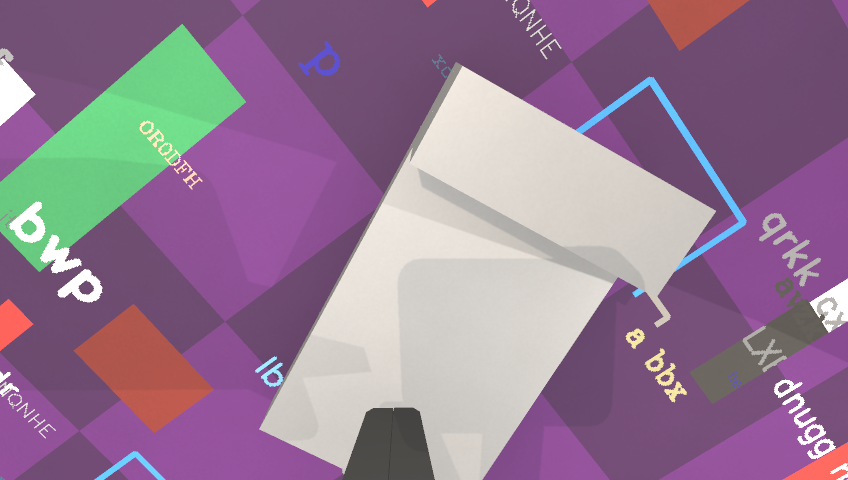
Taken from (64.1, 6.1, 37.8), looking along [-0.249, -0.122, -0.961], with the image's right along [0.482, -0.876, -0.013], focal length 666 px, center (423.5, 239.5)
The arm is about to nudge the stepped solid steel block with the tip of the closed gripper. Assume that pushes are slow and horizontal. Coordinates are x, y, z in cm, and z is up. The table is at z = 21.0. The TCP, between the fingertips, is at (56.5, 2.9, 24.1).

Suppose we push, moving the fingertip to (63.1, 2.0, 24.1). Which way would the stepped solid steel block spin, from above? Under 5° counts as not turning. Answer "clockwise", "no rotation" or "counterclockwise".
no rotation
